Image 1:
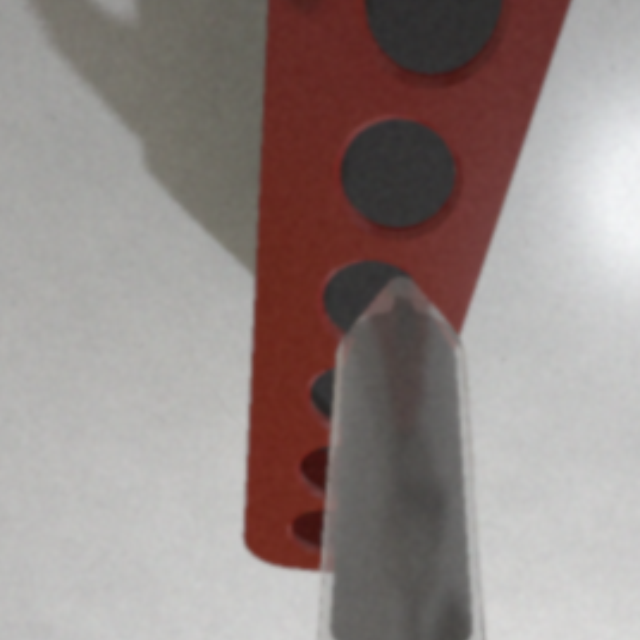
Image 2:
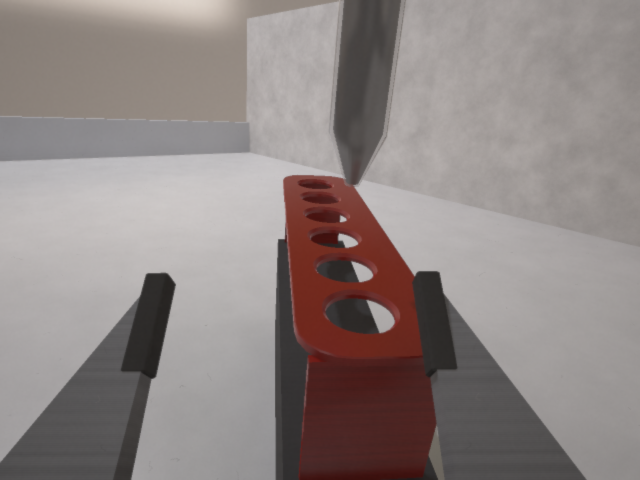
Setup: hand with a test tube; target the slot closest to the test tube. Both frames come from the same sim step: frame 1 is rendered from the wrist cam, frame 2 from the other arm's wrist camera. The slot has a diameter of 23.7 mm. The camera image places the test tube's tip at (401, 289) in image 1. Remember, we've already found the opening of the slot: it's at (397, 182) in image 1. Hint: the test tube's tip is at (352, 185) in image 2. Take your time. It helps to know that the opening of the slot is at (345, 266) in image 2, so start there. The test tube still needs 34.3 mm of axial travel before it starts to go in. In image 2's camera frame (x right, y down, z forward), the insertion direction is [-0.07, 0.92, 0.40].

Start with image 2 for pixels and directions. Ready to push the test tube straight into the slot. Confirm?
Yes. It's lined up and straight, so push it straight in.
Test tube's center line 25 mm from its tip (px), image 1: (401, 389)
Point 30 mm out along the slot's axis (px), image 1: (397, 273)
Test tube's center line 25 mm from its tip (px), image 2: (359, 115)
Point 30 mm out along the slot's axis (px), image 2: (353, 196)
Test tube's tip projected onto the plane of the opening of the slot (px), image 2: (343, 266)
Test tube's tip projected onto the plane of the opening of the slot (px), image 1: (401, 183)
